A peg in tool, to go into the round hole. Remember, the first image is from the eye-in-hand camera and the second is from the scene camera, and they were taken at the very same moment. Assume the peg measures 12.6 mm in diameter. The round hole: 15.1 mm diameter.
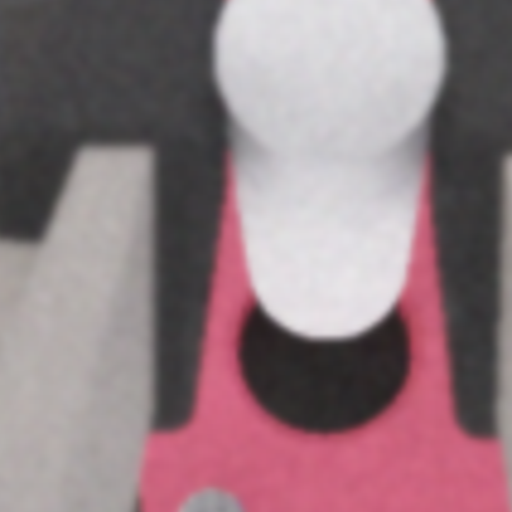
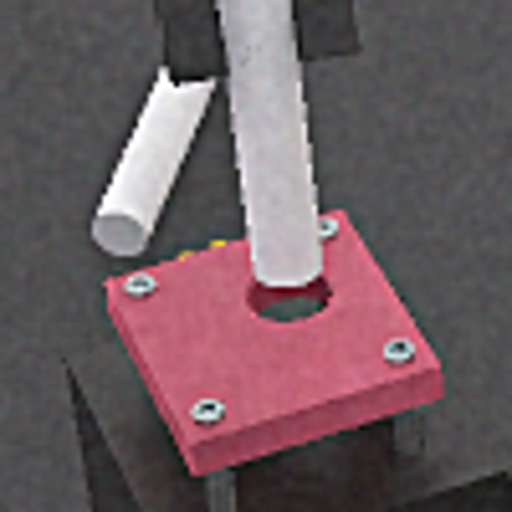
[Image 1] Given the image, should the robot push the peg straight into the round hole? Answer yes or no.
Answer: No. Move the peg 5.2 mm toward the bottom of the picture. Then slide it straight in.
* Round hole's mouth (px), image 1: x=324, y=342
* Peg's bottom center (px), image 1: x=327, y=258
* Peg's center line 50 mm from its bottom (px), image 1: x=328, y=113
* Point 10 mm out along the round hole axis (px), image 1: x=325, y=324
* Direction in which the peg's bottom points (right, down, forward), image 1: [0.04, 0.28, 0.96]
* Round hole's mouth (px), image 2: x=290, y=292
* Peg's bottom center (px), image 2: x=288, y=265
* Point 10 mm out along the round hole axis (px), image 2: x=284, y=249
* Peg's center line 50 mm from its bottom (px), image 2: x=258, y=37
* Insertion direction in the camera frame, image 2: [0.11, 0.83, 0.54]
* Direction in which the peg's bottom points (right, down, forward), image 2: [0.11, 0.83, 0.54]
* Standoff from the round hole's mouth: 10.3 mm
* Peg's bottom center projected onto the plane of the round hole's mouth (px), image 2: x=294, y=310
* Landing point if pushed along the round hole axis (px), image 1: x=327, y=280
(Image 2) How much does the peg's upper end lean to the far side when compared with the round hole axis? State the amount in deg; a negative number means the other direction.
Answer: 0
